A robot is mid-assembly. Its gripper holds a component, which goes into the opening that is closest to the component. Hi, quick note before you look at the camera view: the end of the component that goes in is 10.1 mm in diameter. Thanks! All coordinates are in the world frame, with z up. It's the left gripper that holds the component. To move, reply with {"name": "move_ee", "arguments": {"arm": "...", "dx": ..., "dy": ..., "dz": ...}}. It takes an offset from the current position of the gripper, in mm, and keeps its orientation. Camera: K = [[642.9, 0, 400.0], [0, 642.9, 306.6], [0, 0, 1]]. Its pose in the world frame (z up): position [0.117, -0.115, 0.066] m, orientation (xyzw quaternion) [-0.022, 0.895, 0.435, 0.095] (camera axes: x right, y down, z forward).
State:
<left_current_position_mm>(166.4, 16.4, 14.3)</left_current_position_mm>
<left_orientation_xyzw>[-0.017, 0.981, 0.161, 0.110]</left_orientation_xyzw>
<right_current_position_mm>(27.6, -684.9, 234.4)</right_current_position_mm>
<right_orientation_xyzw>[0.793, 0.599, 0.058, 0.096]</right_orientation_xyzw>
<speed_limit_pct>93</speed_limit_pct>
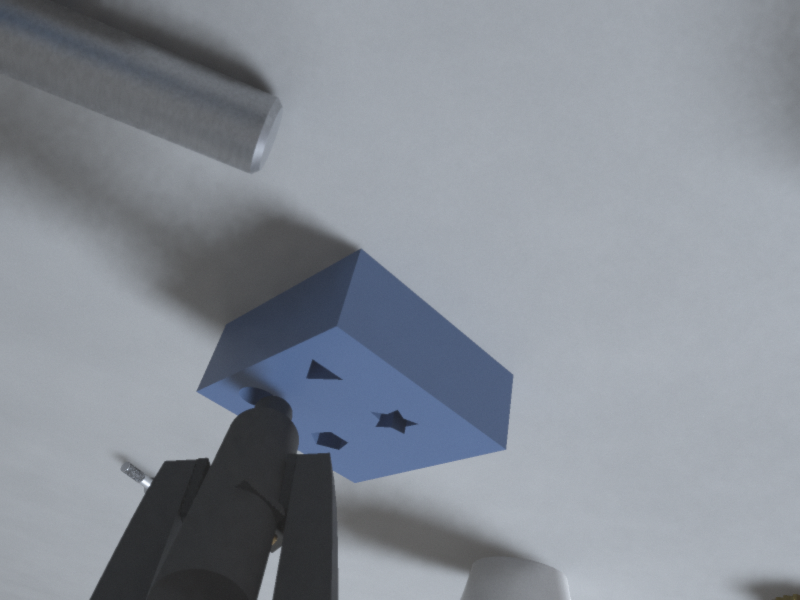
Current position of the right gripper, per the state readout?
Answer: (27.6, -684.9, 234.4)
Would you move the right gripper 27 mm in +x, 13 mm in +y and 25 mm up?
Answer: {"name": "move_ee", "arguments": {"arm": "right", "dx": 27.0, "dy": 13.0, "dz": 25.0}}
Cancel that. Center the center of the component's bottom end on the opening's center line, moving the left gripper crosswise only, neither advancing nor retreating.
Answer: {"name": "move_ee", "arguments": {"arm": "left", "dx": 5.4, "dy": 0.4, "dz": 0.0}}
